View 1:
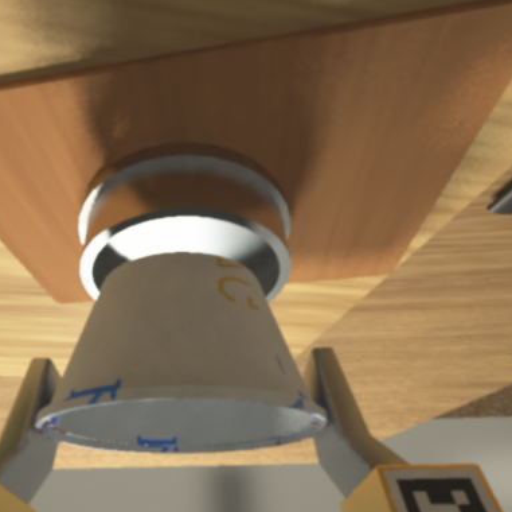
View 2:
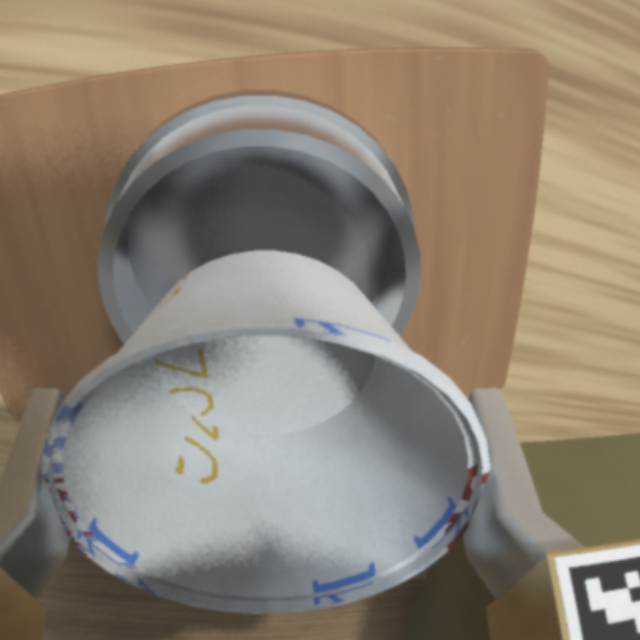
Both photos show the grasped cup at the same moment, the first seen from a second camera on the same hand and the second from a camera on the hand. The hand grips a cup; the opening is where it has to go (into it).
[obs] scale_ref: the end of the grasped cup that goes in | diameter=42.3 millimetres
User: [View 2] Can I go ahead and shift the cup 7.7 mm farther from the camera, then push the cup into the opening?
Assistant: Not yet. That move goes the wrong way. Move the cup 7.7 mm closer to the camera. Then guide it straight in.
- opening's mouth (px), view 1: (185, 282)
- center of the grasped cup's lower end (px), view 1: (181, 299)
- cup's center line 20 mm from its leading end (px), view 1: (181, 370)
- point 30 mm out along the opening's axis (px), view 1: (187, 378)
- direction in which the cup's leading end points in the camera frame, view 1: [-0.01, -0.89, 0.46]
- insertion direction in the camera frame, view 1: [-0.01, -0.88, 0.47]
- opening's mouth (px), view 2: (259, 287)
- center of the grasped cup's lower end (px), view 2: (264, 353)
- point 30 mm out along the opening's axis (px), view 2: (258, 395)
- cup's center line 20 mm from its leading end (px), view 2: (265, 432)
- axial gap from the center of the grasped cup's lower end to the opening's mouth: 10.4 mm
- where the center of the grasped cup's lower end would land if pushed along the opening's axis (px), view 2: (264, 320)
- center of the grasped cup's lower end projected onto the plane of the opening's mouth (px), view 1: (180, 267)
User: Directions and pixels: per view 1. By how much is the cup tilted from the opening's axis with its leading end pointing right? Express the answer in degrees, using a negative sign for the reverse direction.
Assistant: 0
